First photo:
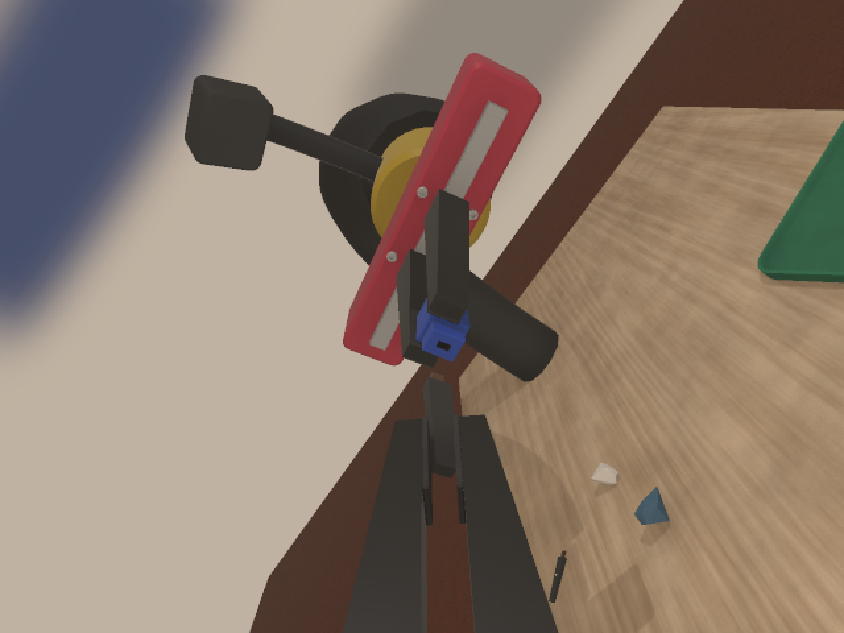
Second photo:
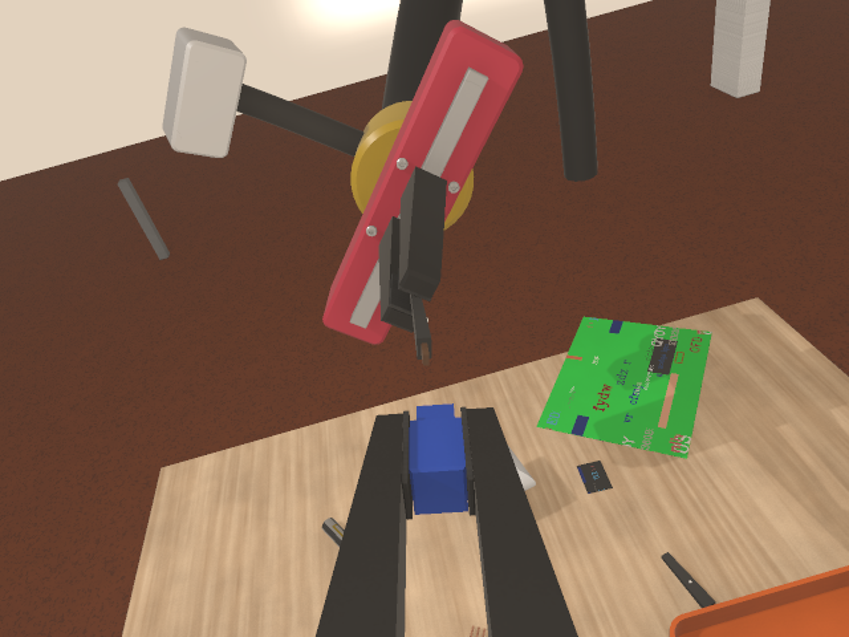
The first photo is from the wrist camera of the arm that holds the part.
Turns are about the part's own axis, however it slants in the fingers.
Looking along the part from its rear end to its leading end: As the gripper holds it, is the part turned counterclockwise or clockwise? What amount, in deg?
Clockwise, 26°
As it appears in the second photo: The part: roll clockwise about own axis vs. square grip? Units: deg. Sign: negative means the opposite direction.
-26
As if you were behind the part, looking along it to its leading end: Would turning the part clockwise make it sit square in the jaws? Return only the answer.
No
